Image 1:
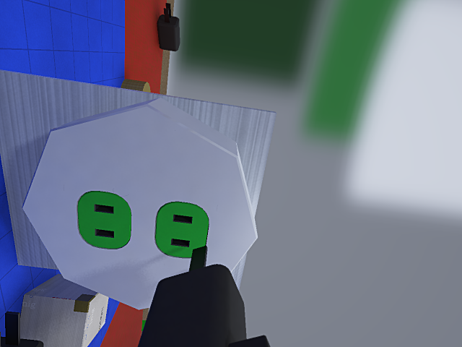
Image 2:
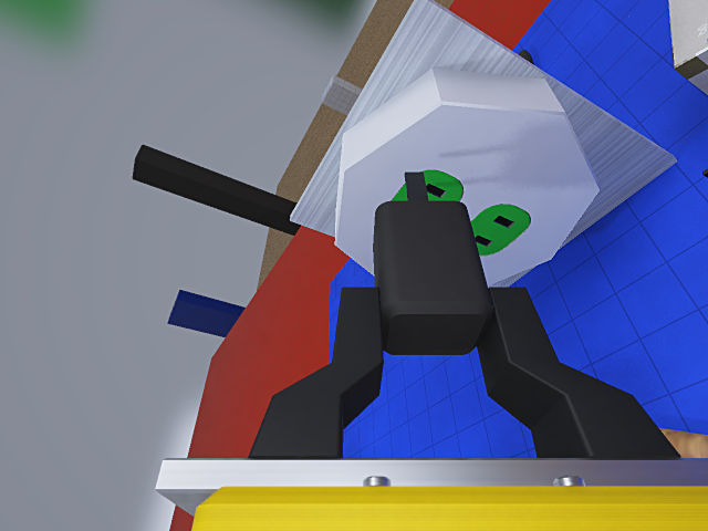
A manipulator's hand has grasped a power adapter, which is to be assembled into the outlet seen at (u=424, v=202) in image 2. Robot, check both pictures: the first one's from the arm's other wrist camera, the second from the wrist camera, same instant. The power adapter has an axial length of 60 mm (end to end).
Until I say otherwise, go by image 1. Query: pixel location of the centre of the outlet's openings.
(181, 231)

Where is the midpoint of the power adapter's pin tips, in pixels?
(205, 259)

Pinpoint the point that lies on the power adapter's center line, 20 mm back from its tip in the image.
(201, 294)

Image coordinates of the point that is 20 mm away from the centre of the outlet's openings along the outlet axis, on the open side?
(173, 260)

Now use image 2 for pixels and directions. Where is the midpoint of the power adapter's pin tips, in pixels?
(411, 187)

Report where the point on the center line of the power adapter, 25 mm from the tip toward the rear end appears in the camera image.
(419, 239)

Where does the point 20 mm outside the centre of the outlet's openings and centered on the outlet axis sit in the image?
(431, 239)

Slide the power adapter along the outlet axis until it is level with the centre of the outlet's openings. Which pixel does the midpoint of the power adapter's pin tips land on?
(409, 174)

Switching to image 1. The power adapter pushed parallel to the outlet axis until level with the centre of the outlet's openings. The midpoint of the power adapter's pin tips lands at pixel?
(206, 249)

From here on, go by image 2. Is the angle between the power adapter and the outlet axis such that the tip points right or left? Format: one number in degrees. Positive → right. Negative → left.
0.0

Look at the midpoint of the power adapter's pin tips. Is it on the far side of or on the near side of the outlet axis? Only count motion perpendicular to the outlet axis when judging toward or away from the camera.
near side

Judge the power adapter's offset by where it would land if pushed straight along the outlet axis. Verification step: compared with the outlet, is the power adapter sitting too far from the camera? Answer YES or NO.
NO

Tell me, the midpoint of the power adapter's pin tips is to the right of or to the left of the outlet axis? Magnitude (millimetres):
3.9 mm left

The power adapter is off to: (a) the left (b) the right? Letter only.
a

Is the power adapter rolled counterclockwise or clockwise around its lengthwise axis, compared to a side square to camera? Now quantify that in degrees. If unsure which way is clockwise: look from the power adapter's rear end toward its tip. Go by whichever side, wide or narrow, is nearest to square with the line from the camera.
12.9 degrees clockwise

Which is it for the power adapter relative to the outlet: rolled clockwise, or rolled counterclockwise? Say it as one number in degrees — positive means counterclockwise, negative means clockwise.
27.8

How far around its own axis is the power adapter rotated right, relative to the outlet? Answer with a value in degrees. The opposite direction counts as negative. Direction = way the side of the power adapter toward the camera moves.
-27.8
